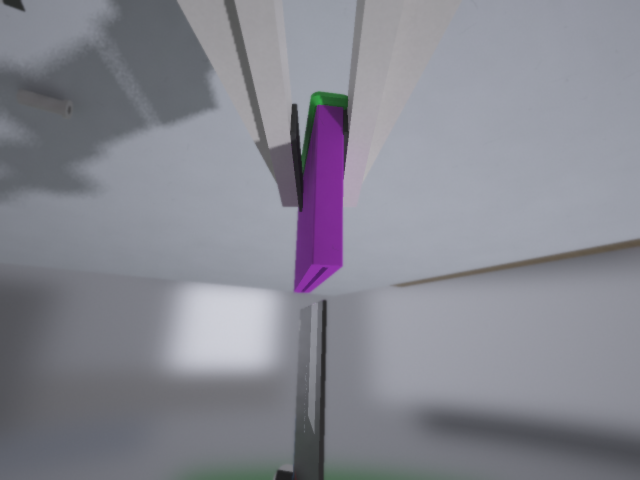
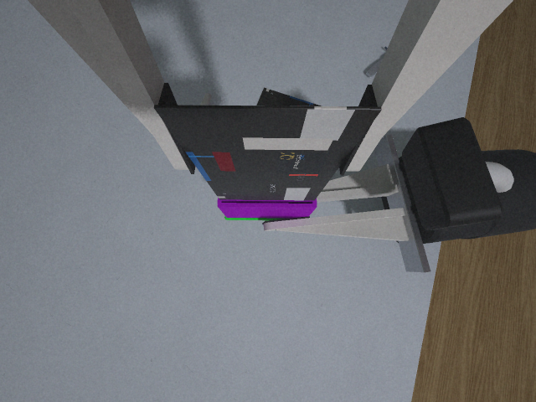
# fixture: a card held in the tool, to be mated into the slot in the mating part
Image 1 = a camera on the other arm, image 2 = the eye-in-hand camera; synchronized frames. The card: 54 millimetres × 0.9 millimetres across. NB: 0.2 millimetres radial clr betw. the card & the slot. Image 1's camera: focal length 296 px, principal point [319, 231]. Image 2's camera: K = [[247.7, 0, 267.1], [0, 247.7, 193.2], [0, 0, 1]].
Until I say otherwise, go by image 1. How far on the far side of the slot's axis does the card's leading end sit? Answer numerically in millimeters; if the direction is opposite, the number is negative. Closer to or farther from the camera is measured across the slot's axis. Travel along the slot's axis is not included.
0.0

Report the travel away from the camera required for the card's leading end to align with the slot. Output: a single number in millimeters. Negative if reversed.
0.0

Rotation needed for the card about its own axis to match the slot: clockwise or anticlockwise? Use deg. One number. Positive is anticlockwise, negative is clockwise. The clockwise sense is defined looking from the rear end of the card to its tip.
0

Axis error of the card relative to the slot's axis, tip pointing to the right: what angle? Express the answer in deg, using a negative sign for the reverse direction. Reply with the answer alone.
0

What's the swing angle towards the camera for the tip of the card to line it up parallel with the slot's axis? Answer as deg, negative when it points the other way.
0

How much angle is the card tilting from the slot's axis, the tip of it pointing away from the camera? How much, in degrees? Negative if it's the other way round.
0
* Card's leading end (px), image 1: [309, 306]
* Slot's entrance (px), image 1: [310, 283]
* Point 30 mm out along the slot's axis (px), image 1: [305, 404]
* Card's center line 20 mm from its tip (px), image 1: [306, 387]
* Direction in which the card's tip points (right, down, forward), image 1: [0.03, -0.96, 0.29]
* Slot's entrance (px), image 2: [267, 202]
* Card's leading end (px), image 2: [267, 199]
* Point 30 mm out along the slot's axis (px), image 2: [267, 186]
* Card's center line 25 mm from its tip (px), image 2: [267, 186]
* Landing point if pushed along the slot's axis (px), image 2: [267, 202]
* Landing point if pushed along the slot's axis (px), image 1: [310, 283]
